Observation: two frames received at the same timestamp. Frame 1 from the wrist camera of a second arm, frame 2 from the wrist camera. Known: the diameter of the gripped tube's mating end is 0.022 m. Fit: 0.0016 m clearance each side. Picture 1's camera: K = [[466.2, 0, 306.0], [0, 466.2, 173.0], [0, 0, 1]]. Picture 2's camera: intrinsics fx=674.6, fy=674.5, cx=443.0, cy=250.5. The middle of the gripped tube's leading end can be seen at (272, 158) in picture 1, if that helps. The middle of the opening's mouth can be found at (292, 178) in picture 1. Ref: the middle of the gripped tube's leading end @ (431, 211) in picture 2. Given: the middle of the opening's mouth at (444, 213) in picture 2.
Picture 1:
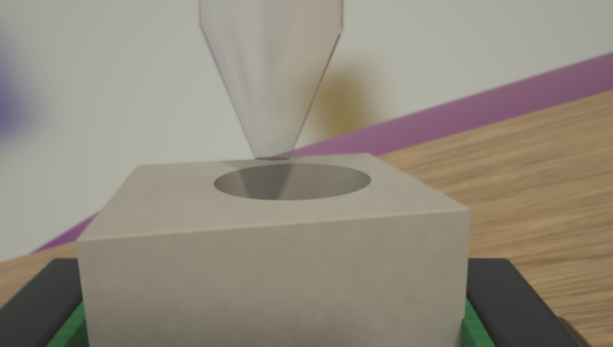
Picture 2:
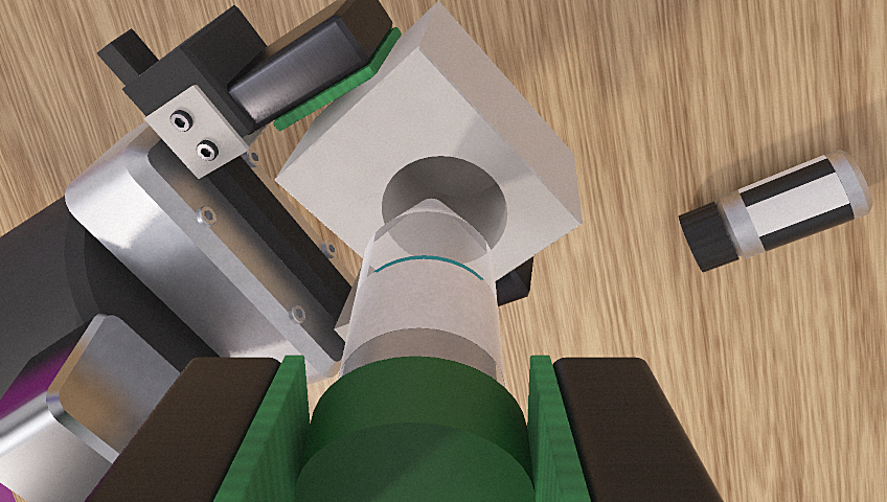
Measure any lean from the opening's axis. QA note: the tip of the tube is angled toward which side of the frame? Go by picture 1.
Left
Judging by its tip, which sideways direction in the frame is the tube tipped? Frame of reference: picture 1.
Left
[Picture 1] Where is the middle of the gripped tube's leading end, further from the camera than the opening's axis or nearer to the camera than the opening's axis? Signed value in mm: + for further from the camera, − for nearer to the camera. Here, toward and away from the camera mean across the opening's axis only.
0
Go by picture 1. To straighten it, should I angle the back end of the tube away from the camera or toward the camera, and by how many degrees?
Toward the camera, 5 degrees
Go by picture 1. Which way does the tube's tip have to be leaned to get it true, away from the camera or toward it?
Away
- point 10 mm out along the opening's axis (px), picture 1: (291, 116)
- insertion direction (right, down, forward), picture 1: [0.02, 0.98, 0.22]
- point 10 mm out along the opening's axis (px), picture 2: (438, 240)
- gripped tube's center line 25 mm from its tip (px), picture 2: (427, 286)
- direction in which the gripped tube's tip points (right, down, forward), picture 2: [0.01, -0.54, 0.84]
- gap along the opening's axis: 3 mm
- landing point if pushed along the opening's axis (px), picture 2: (433, 202)
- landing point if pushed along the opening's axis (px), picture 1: (272, 179)
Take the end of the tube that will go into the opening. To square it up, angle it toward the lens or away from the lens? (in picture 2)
Toward the lens
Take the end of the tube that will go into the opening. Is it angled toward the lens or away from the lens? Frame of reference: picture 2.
Away from the lens
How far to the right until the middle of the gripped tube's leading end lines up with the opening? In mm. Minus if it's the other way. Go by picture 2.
+2
